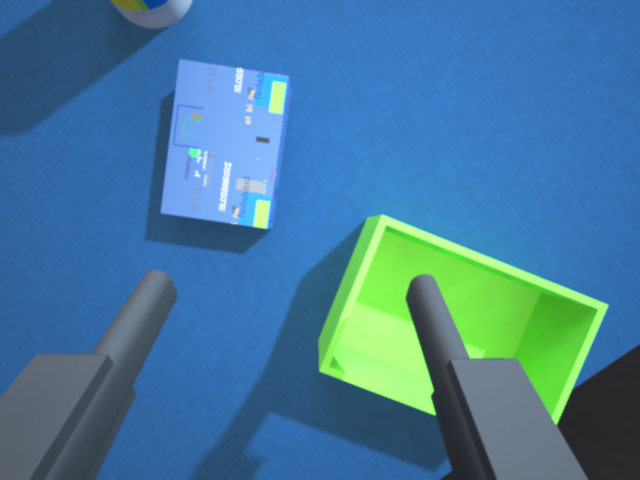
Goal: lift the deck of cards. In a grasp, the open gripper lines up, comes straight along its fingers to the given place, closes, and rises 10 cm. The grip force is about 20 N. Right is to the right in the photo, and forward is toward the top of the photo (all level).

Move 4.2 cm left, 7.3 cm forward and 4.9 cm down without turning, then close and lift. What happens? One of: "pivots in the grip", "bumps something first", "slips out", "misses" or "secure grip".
secure grip
